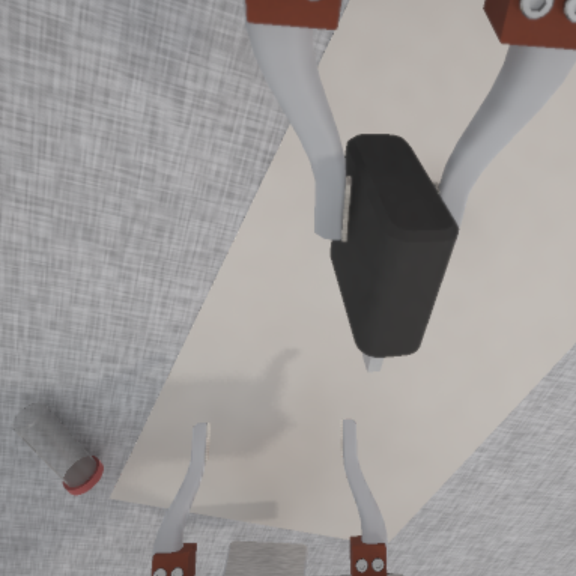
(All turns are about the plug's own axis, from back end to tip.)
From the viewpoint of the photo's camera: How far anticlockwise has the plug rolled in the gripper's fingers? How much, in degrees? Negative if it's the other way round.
14.6
